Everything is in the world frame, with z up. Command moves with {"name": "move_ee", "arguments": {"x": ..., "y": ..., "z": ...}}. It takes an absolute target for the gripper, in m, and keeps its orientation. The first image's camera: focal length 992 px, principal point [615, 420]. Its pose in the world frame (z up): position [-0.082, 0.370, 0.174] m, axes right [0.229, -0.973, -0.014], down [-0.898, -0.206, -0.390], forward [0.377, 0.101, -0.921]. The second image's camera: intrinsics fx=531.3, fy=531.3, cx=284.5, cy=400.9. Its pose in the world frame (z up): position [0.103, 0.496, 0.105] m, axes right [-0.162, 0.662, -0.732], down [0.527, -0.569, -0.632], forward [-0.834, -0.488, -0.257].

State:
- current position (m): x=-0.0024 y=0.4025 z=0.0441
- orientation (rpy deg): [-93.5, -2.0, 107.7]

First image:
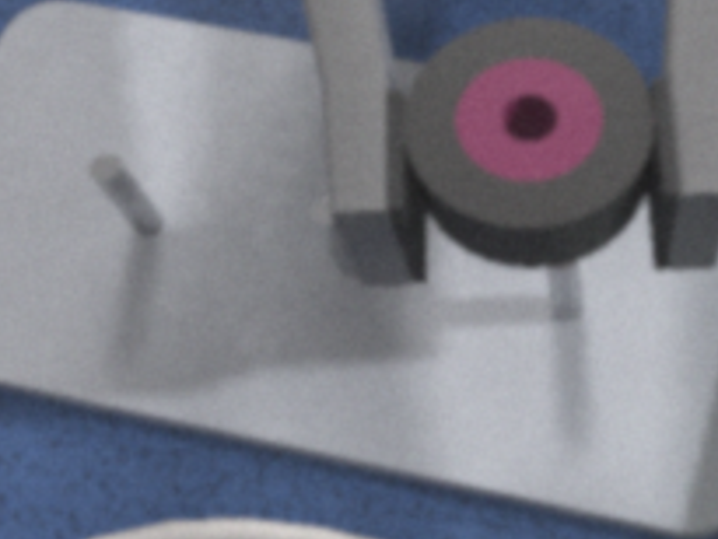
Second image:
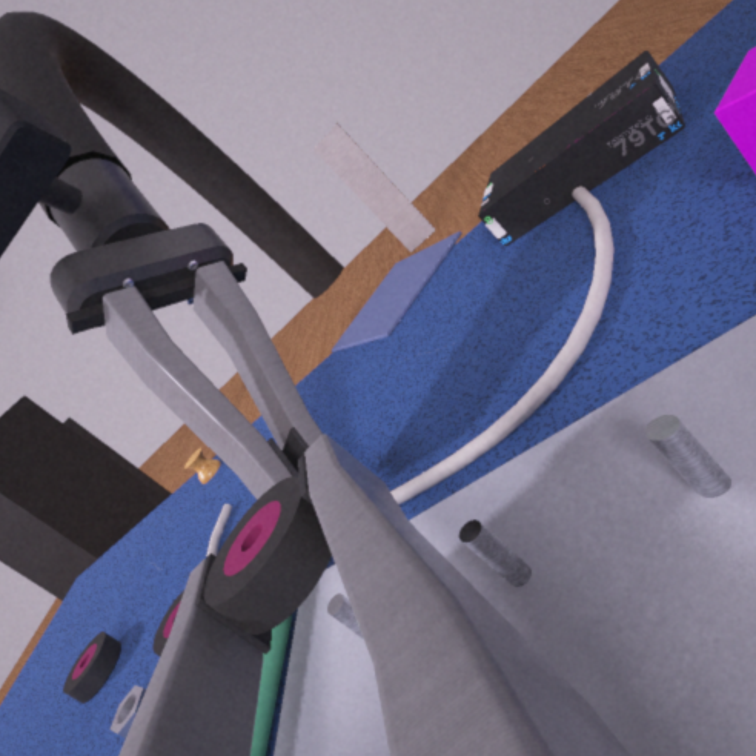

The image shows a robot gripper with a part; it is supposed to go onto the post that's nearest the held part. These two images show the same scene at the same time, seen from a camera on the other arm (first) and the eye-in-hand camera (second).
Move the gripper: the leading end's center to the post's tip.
{"name": "move_ee", "arguments": {"x": -0.0055, "y": 0.3984, "z": 0.0243}}
